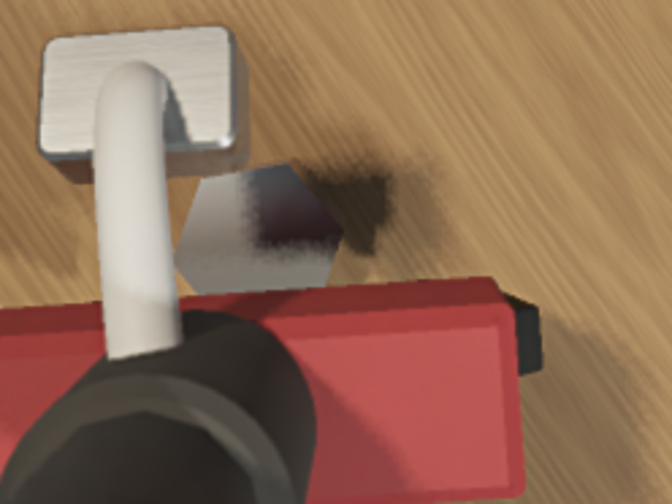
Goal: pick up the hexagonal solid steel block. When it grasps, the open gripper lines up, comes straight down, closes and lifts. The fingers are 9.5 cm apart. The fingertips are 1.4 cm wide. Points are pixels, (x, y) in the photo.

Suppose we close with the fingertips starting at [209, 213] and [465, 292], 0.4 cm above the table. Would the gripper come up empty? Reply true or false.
true
